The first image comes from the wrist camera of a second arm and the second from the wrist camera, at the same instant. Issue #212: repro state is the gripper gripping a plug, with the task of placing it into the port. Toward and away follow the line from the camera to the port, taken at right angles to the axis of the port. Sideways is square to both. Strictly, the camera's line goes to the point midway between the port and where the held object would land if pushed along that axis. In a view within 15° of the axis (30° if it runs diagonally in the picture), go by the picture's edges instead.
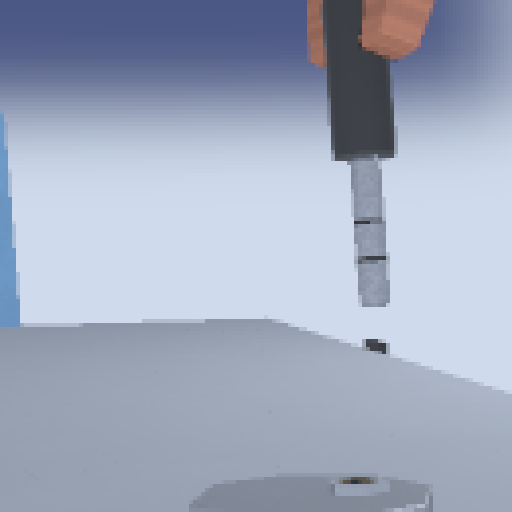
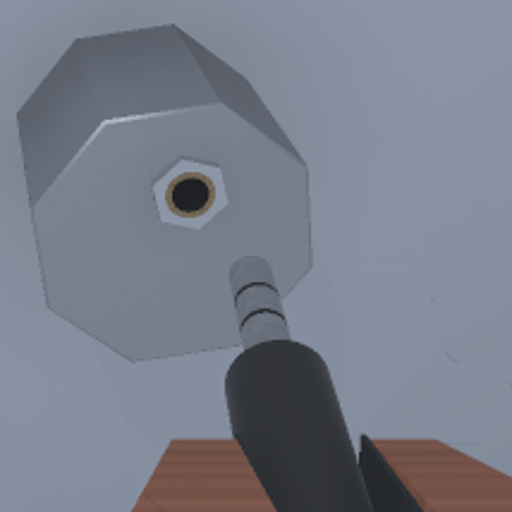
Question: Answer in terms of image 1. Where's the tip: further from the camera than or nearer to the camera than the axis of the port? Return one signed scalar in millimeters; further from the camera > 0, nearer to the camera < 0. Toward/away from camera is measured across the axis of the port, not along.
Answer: +1
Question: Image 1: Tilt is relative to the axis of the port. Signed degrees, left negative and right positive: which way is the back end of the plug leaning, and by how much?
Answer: -3.5°
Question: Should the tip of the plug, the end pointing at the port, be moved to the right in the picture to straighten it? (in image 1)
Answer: No
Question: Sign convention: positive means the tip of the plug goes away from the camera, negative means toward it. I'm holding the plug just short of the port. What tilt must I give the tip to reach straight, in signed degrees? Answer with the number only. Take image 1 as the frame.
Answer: 5.6
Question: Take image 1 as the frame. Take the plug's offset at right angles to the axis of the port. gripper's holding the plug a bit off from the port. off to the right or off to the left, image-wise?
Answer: to the right
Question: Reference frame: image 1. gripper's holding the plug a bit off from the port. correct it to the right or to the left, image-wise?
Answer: to the left
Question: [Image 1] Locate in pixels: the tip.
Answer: (375, 307)
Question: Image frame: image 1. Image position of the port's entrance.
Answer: (357, 481)
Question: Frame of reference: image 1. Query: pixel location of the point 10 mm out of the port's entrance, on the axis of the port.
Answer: (356, 434)
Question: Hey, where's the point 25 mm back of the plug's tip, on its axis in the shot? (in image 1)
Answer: (366, 182)
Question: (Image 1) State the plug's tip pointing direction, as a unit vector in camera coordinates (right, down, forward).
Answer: [0.08, 0.98, 0.16]
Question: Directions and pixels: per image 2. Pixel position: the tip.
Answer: (249, 271)
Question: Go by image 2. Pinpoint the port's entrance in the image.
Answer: (190, 195)
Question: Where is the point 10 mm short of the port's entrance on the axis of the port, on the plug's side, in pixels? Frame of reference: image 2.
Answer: (201, 219)
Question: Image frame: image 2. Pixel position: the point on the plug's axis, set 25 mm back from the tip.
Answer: (272, 363)
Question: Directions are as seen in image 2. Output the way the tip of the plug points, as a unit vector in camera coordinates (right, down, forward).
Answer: [0.05, -0.41, 0.91]
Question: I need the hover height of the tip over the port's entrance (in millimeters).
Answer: 36
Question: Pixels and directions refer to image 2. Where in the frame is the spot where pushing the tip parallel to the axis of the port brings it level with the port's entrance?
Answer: (201, 173)
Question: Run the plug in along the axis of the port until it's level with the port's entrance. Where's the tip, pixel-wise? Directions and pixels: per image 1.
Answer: (377, 480)
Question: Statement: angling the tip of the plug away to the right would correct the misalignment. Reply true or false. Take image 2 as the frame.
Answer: false
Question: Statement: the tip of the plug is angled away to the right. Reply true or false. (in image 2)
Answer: true
